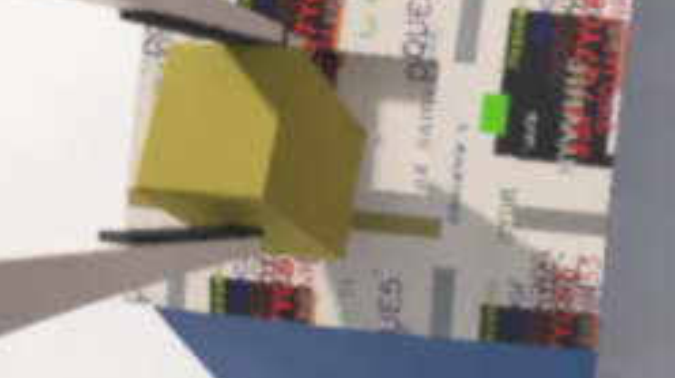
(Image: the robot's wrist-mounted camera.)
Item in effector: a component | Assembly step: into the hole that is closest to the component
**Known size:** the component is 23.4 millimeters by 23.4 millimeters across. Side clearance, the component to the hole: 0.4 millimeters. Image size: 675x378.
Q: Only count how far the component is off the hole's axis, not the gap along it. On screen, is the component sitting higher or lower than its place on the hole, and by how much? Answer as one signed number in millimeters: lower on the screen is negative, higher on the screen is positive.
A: -12.3 mm

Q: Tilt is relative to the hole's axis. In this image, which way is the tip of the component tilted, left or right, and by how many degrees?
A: Right, 5 degrees

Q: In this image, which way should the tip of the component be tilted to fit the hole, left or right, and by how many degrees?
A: Left, 5 degrees

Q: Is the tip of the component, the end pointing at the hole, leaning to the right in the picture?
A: Yes

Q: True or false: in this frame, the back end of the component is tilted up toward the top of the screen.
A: True

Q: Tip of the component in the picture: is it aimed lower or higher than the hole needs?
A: lower

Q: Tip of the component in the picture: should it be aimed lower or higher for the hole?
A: higher

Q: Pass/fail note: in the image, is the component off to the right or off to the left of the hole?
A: Off to the left
